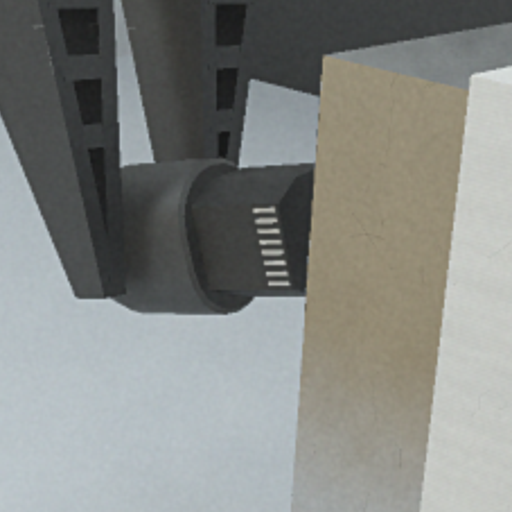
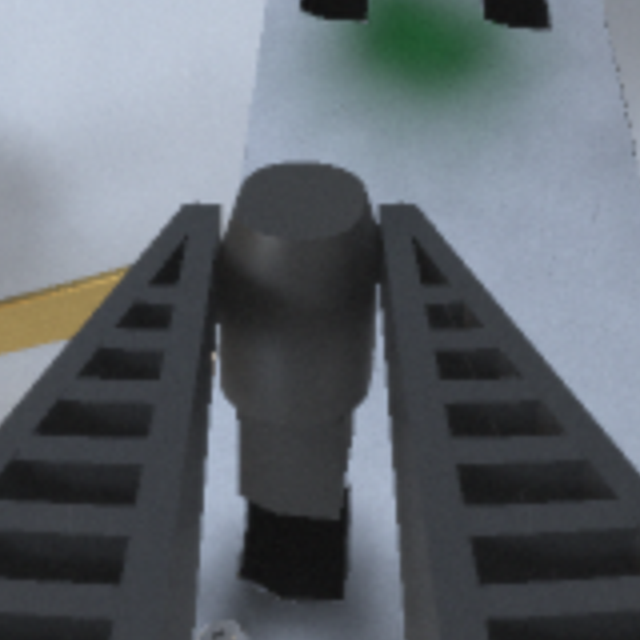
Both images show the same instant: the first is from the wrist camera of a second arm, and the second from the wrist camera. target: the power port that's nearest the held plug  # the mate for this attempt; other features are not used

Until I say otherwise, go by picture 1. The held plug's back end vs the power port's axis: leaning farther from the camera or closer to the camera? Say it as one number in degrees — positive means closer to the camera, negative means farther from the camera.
-5
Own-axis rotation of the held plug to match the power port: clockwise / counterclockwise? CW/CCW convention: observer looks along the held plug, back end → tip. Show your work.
Across its tip, its midline runs from [301, 172] to [324, 293]
Matched to the power port, that would run from [304, 171] to [321, 295]
So it's rolled about 4° clockwise
Final answer: counterclockwise
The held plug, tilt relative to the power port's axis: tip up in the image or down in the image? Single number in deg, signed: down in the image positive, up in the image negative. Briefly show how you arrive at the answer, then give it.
Tip at [312, 234]
30 mm back along its center line: [147, 239]
If it were straight, that would be at [144, 181]
The difference has a component of 55.0 px down in the image
At about 7.26 px/mm, that's 55.0 / 7.26 = 7.6 mm
Its back end leans asin(7.6 / 30) = 15° that way, so its tip points up in the image
Final answer: -15
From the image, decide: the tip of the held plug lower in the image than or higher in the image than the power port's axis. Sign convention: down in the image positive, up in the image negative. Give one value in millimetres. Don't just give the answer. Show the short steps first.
Tip at [312, 234], power port at [370, 216]
Gap along the axis ≈ 8.7 mm
Pushed straight in, it lands at [366, 251]
Its miss has a component of 34.1 px down in the image
Scale that way ≈ 8.1 px/mm
Offset = 34.1 / 8.1 = 4.2 mm
Final answer: +4.2
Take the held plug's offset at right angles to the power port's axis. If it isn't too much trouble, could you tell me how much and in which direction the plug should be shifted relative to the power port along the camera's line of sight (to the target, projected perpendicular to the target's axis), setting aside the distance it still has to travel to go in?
1.3 mm toward the camera
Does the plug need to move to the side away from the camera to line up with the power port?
No
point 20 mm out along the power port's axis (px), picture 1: [249, 180]
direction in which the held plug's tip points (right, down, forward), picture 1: [0.80, 0.10, -0.59]
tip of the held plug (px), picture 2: [296, 470]
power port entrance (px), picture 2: [295, 538]
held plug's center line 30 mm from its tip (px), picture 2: [299, 256]
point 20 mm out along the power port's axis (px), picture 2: [297, 448]
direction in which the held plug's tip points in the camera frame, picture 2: [-0.01, 0.93, 0.36]
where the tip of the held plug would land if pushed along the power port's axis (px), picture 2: [295, 508]
